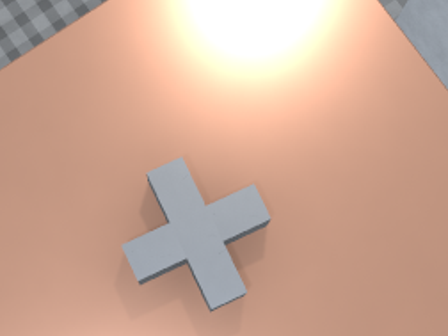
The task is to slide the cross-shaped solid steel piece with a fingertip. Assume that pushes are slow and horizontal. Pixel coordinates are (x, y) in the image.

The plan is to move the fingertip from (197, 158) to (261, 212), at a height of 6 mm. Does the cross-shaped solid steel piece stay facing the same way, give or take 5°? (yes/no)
no
